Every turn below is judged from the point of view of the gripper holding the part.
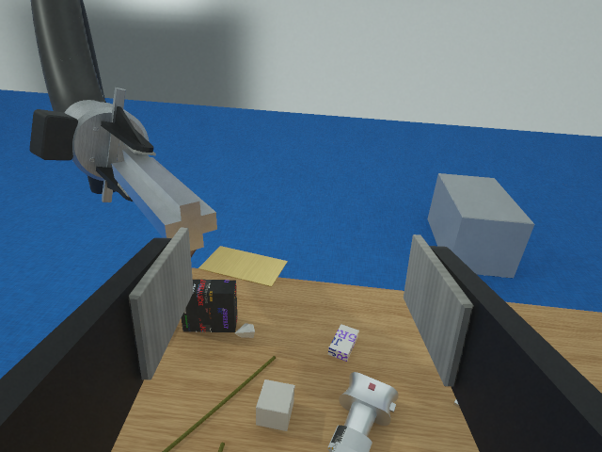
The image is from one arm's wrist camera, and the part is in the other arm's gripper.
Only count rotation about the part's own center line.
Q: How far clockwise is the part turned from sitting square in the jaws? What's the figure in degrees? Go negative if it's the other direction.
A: 17
